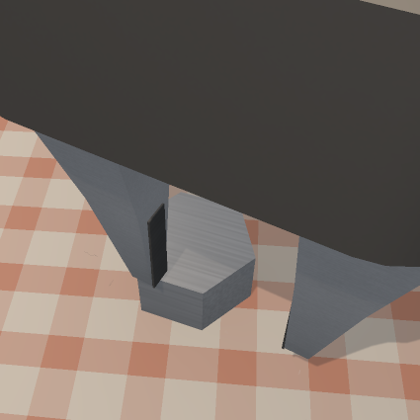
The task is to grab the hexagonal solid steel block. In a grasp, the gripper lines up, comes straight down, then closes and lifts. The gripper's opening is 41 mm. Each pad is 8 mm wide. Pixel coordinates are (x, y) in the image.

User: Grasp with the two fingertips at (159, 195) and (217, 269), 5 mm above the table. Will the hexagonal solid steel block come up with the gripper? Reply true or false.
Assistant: false
